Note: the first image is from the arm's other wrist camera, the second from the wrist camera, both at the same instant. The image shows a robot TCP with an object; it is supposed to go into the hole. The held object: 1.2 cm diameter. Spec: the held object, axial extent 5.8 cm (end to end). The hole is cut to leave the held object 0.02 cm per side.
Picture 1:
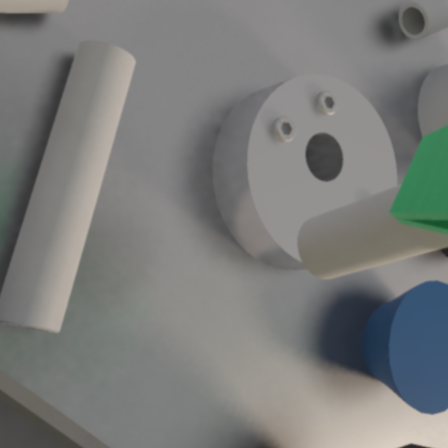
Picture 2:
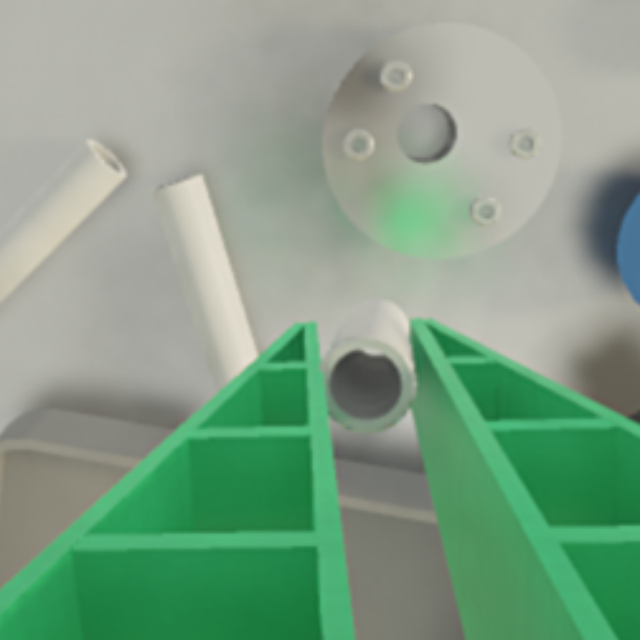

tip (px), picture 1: [322, 247]
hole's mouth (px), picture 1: [324, 157]
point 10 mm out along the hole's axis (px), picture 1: [351, 151]
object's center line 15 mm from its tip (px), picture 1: [378, 229]
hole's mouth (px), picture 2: [426, 133]
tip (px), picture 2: [376, 331]
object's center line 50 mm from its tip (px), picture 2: [367, 373]
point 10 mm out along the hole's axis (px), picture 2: [432, 136]
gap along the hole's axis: 31.0 mm
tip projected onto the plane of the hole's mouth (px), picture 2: [369, 293]
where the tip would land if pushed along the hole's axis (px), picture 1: [231, 252]
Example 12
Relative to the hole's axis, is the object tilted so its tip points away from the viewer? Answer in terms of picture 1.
no
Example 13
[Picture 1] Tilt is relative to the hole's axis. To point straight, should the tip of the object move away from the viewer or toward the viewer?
away
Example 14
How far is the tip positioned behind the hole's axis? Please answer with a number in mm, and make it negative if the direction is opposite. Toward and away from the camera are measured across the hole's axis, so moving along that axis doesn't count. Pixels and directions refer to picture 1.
-30.8
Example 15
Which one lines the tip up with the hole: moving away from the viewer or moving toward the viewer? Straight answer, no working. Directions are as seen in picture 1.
away
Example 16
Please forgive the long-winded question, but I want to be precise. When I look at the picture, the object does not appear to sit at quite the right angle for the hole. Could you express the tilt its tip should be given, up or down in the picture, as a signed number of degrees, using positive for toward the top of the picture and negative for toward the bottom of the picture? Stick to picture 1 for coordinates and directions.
+9.5°
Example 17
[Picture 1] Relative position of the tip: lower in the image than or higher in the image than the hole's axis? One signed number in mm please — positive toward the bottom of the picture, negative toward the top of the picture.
19.2
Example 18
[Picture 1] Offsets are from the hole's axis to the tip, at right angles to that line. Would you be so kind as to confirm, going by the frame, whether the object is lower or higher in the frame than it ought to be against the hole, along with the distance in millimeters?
Lower, 19.2 mm
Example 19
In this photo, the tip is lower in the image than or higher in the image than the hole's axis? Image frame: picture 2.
lower
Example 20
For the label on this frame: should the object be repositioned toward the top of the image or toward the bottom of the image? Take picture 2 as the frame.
Top
